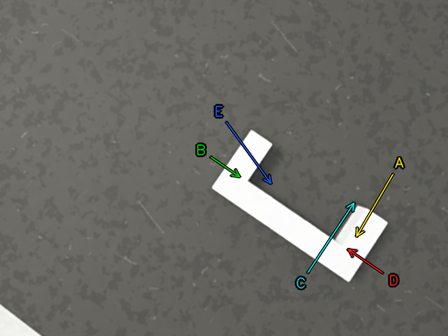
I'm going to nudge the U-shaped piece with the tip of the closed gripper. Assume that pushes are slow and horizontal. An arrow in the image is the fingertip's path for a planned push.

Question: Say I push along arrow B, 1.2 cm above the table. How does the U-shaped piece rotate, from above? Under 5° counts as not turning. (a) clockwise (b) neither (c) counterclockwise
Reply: b
